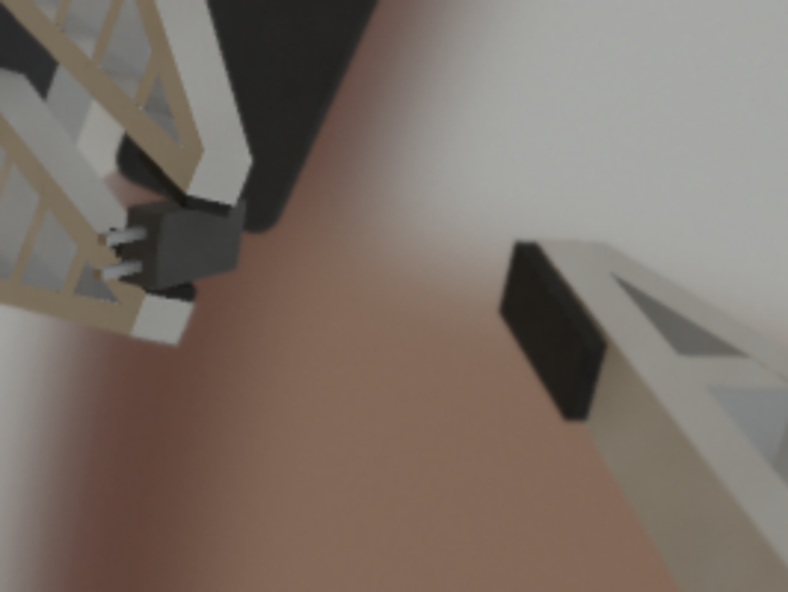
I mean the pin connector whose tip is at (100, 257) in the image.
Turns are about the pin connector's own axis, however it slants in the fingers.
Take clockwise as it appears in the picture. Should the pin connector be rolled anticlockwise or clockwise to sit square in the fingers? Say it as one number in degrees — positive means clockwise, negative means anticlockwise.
15
